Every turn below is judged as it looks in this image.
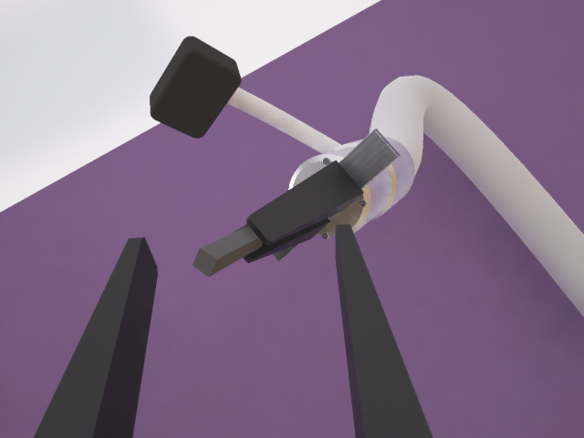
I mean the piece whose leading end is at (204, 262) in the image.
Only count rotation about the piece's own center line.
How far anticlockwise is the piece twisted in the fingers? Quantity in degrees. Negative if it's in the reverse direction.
19
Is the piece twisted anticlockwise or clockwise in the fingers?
Anticlockwise
